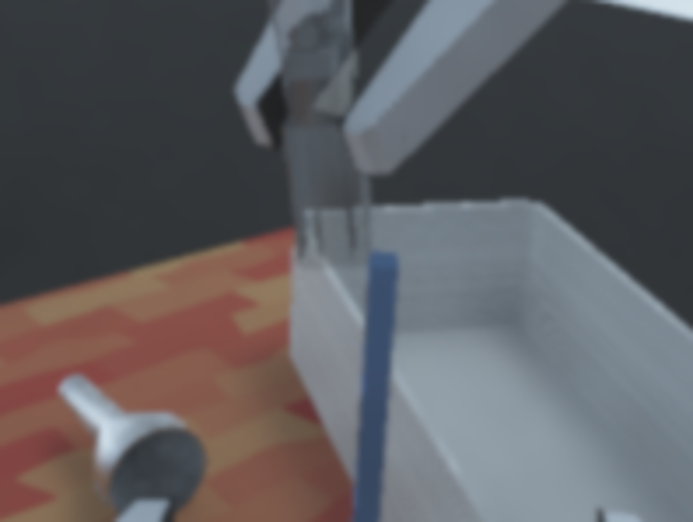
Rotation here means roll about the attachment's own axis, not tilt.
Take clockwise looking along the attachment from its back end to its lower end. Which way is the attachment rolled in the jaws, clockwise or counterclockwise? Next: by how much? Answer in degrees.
30° counterclockwise

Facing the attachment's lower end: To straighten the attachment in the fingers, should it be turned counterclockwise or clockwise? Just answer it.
counterclockwise

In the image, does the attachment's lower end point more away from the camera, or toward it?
away

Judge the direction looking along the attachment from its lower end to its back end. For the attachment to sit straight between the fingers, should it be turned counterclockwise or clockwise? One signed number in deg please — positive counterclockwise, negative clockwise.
30
